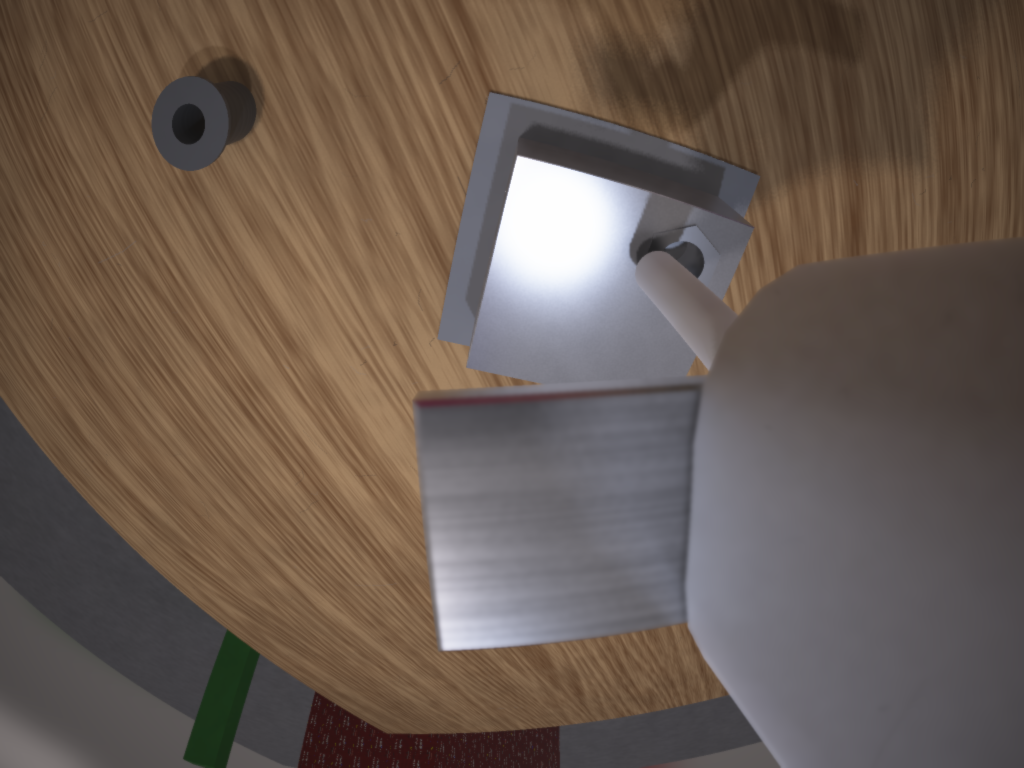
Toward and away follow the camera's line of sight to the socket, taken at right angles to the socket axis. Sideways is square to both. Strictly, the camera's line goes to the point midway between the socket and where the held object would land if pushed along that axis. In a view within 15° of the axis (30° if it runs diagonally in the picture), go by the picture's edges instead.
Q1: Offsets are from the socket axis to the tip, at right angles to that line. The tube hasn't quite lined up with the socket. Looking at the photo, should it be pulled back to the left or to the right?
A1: It should be pulled back to the right.
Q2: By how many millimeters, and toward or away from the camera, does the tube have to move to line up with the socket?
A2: 7.3 mm away from the camera.
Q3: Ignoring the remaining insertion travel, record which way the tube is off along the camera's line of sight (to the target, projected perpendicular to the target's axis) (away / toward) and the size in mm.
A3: Toward, 7.3 mm
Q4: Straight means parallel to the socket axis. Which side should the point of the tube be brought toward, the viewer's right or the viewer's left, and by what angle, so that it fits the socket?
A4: The viewer's right, 8°
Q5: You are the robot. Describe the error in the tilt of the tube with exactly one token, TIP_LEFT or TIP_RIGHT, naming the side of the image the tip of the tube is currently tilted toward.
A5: TIP_LEFT
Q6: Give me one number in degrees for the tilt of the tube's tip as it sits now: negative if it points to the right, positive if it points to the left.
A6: +8°
